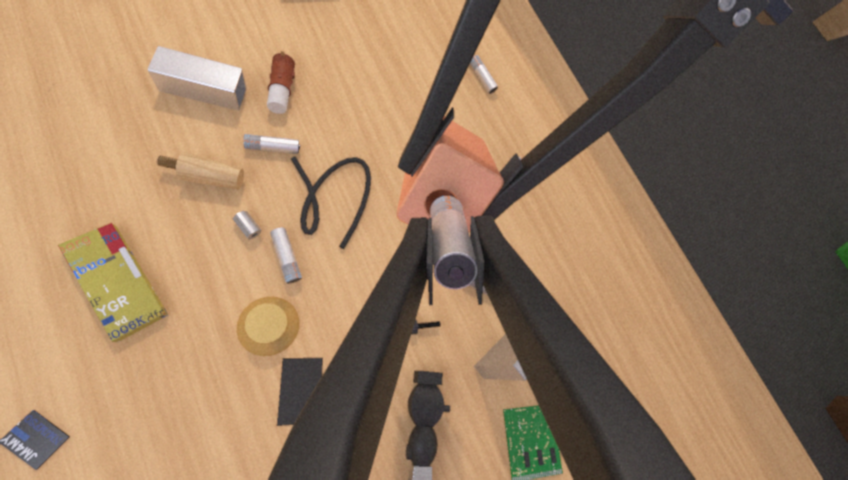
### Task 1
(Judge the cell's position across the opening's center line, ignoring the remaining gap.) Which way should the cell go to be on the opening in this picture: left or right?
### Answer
left
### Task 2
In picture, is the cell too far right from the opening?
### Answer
Yes
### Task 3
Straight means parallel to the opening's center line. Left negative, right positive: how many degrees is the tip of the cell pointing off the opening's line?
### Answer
-2°
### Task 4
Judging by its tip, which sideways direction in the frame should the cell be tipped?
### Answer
Right
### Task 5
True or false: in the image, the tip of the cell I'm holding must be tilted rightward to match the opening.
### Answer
True
